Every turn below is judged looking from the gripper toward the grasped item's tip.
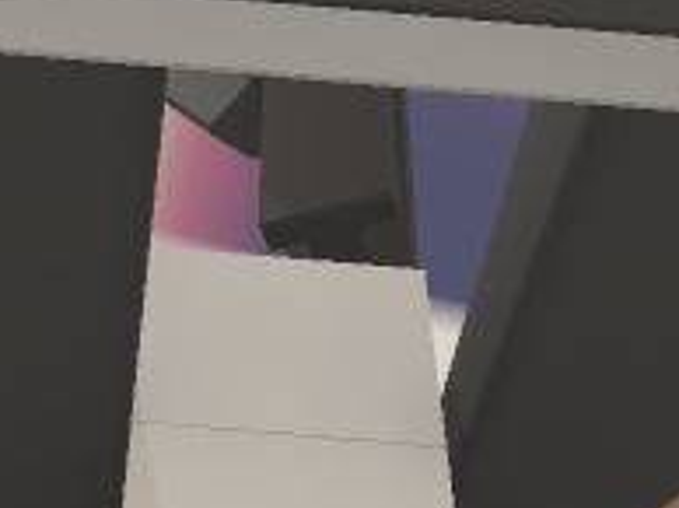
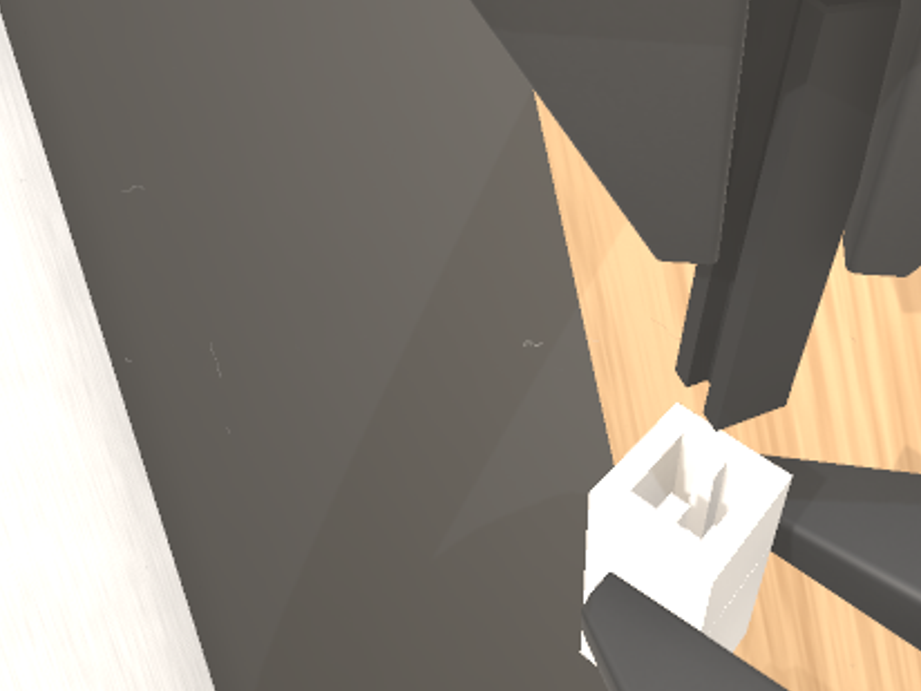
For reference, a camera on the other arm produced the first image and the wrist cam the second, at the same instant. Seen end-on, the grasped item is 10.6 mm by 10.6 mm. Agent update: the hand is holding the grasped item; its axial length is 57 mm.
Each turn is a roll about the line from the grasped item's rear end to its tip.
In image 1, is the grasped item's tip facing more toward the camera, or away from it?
toward
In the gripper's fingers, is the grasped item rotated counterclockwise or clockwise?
counterclockwise
